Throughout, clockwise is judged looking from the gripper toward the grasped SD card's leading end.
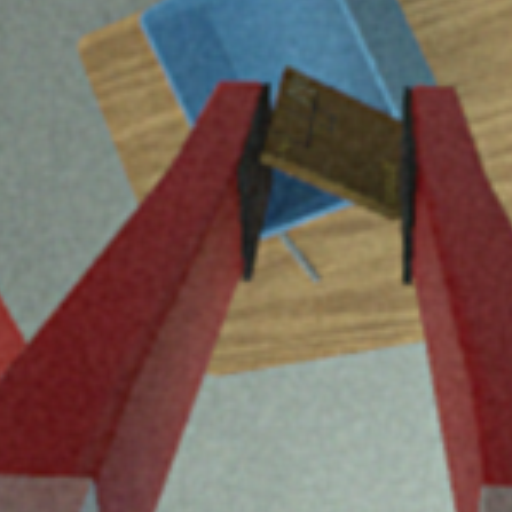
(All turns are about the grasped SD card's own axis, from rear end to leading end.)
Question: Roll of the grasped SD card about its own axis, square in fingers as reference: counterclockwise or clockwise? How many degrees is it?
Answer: Clockwise, 26.5°
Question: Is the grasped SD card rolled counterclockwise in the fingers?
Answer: No
